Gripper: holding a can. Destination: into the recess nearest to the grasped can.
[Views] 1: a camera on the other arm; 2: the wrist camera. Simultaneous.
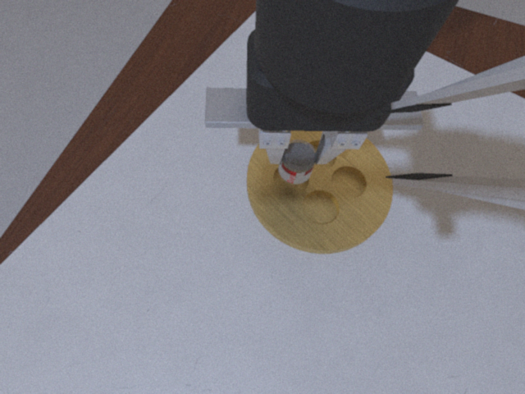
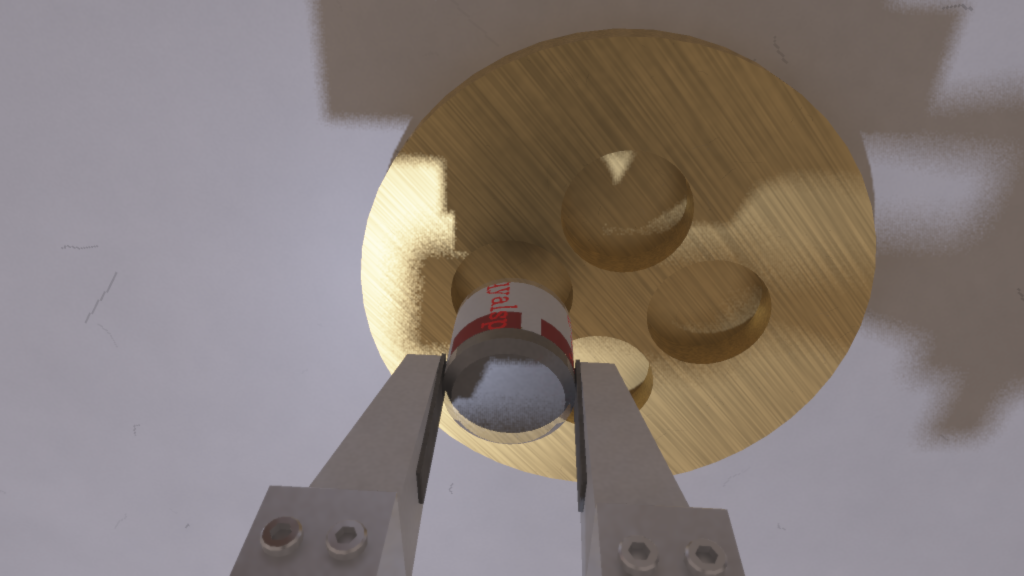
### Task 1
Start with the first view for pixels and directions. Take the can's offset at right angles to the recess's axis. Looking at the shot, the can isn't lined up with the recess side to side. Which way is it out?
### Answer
Right
